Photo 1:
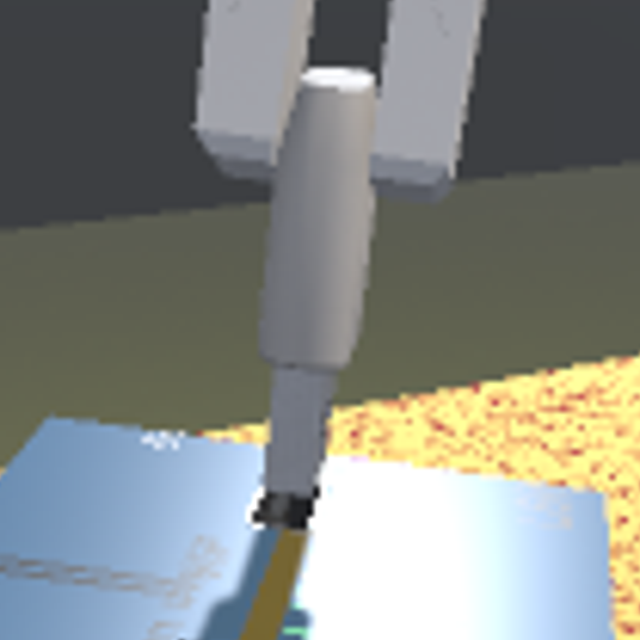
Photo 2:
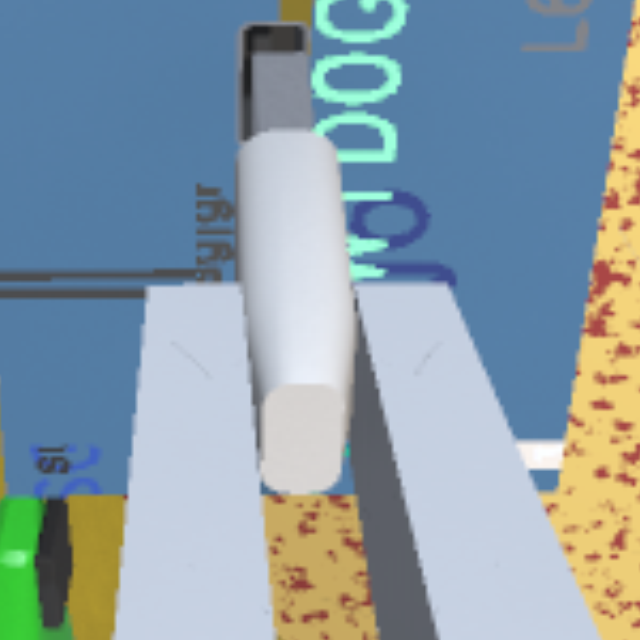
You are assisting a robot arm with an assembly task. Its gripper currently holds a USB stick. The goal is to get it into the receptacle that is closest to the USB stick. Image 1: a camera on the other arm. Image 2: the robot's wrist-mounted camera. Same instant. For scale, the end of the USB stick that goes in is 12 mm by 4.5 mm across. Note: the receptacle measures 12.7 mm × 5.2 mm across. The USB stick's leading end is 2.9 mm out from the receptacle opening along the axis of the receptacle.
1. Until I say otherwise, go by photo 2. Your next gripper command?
It's lined up and straight, so push it straight in.
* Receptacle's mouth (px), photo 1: (287, 503)
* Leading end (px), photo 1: (294, 473)
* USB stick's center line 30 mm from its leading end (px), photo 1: (331, 148)
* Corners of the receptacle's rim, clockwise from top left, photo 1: (268, 477), (324, 484), (307, 531), (248, 523)
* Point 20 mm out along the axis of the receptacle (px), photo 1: (311, 291)
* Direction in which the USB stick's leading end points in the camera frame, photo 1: [-0.14, 0.95, 0.27]
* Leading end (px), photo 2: (278, 107)
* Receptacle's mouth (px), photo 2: (272, 85)
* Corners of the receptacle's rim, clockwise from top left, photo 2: (242, 26), (305, 25), (301, 143), (240, 143)
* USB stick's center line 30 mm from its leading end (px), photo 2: (297, 373)
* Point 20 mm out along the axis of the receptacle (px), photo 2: (284, 248)
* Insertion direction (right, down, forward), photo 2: [0.00, -0.59, 0.81]
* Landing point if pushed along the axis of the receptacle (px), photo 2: (276, 85)
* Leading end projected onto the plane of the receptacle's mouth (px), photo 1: (291, 503)
